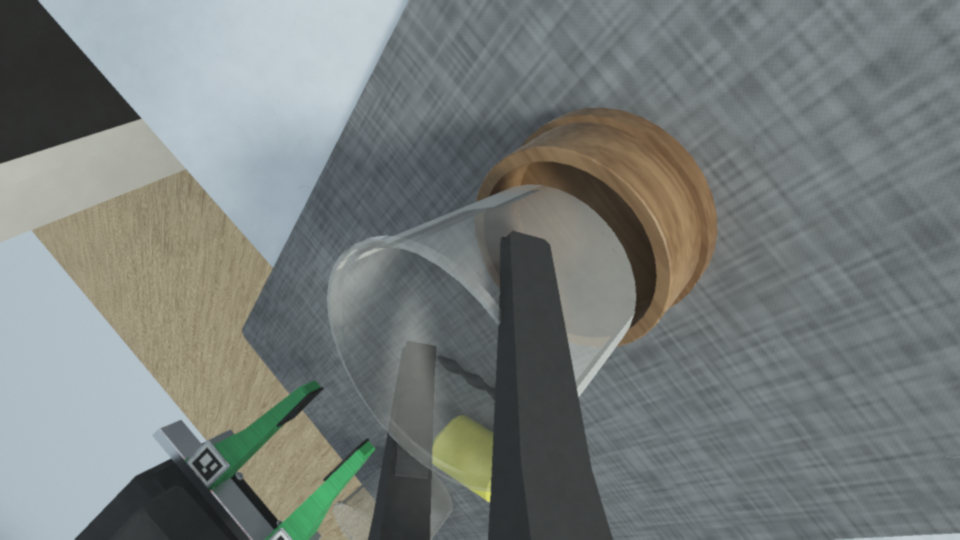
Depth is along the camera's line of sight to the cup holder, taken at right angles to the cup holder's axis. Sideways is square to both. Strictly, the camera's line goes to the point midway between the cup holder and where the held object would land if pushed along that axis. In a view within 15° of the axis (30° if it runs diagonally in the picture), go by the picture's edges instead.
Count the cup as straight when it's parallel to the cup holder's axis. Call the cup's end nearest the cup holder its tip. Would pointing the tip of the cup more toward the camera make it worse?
No

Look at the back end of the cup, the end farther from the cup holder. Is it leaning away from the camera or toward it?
Toward it

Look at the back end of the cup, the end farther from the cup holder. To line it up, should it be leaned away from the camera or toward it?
Away

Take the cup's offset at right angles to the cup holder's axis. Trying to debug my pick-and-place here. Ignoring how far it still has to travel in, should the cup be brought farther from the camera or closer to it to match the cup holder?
Farther

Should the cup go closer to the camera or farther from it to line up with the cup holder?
Farther

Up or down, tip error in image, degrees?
Down 3°

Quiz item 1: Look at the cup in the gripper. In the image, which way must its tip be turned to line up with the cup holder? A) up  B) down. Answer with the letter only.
A

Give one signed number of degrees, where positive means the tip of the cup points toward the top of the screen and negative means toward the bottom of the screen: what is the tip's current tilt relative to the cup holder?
-3
